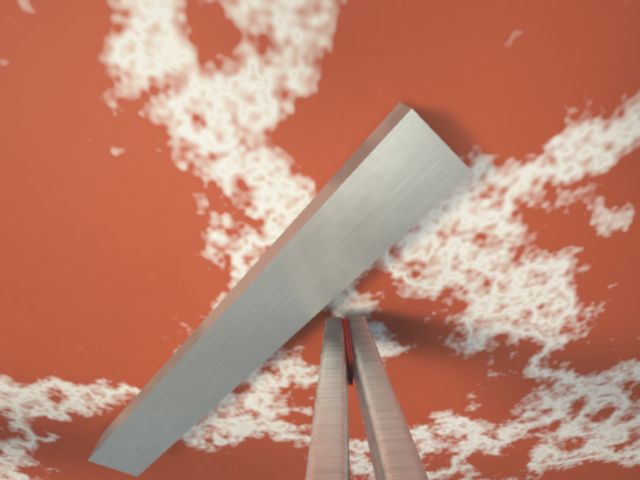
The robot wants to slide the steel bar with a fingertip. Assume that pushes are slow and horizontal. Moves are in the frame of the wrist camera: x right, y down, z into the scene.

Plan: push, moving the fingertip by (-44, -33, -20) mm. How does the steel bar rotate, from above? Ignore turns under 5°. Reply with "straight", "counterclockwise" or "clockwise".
counterclockwise

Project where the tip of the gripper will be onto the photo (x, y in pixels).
(241, 261)

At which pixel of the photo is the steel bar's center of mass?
(231, 342)
